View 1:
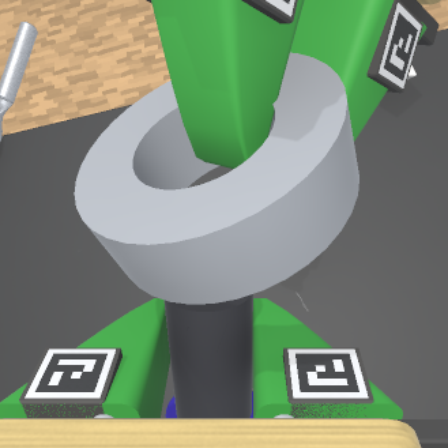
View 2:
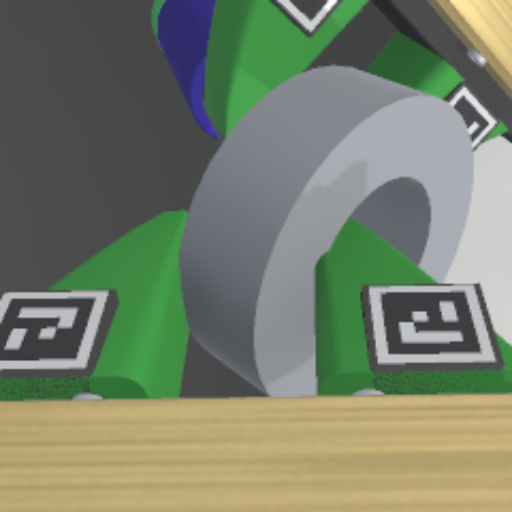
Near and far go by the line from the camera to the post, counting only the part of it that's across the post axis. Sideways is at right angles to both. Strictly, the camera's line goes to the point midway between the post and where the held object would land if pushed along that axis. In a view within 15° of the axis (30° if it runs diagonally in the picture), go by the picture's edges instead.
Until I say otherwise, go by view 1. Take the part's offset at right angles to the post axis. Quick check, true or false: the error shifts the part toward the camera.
False
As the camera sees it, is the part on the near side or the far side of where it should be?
the far side
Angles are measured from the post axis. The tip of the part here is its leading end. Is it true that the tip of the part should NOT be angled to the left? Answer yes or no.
no
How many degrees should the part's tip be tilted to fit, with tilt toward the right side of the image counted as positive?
-19.6°
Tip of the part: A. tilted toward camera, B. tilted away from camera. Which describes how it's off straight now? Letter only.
B
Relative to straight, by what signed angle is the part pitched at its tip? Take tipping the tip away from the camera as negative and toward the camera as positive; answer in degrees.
-20.6°
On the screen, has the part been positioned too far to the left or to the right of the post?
It has been positioned too far to the right.
